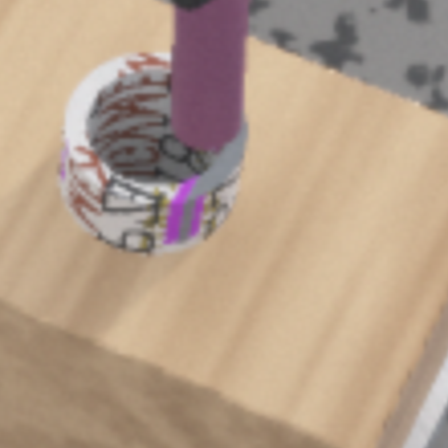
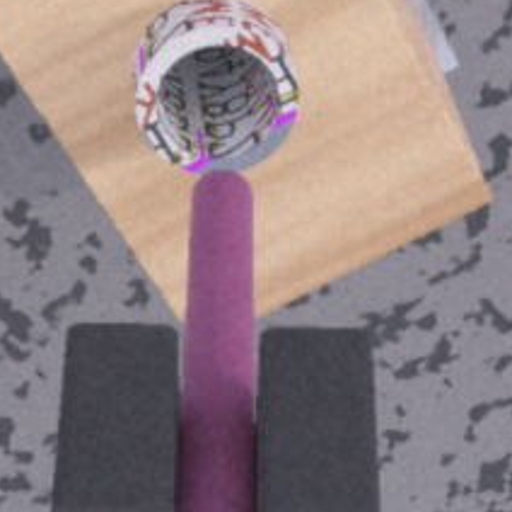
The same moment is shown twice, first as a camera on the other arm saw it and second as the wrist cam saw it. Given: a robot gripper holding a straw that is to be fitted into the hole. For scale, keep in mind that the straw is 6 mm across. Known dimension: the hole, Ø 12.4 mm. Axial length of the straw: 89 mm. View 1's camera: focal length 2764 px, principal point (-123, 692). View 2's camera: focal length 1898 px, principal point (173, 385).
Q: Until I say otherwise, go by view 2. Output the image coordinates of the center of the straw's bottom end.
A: (222, 197)
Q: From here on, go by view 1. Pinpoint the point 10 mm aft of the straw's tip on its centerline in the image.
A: (209, 48)
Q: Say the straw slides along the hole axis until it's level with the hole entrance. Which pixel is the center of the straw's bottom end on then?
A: (196, 175)
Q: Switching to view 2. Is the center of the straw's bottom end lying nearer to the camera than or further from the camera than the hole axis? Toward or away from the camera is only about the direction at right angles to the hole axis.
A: Further
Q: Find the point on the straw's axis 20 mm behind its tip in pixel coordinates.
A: (219, 301)
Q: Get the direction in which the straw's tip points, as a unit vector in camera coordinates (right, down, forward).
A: [0.03, -0.54, 0.84]
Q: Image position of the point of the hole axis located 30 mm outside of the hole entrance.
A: (242, 257)
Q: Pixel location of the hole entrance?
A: (217, 102)
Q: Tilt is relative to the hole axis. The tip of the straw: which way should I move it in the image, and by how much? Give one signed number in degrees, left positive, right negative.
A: 4.5°
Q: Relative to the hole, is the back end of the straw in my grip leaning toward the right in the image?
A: No
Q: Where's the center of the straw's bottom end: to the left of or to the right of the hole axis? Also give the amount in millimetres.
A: 1.0 mm left
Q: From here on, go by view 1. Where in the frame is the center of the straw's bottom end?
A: (206, 119)
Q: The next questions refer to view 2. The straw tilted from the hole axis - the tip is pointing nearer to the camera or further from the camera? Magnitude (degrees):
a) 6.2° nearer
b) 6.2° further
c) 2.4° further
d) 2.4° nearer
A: c
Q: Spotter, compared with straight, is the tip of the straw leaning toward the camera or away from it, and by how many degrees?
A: Away from the camera, 2.4°
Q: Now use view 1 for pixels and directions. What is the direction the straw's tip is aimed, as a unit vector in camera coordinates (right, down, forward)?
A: [0.09, 0.38, 0.92]
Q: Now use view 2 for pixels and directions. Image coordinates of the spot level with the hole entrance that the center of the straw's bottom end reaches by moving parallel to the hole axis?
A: (216, 158)
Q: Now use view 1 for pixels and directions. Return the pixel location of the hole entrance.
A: (156, 127)
